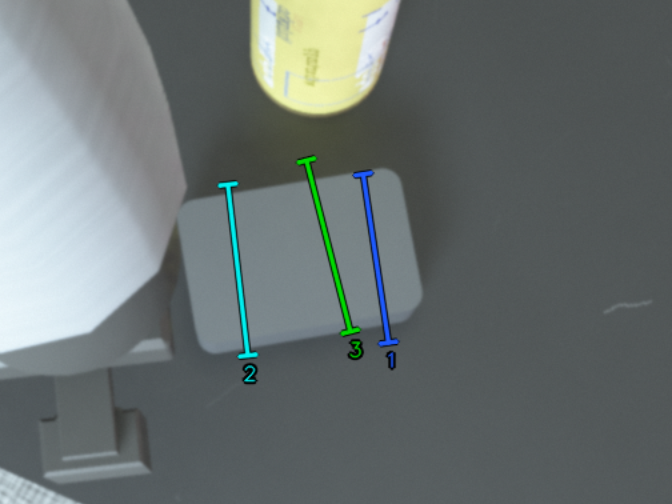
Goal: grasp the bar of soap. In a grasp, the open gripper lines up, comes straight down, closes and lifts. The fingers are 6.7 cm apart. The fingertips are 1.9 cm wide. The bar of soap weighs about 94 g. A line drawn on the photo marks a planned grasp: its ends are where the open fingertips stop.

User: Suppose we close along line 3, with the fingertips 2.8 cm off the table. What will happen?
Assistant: The fingers miss it, and close on air.
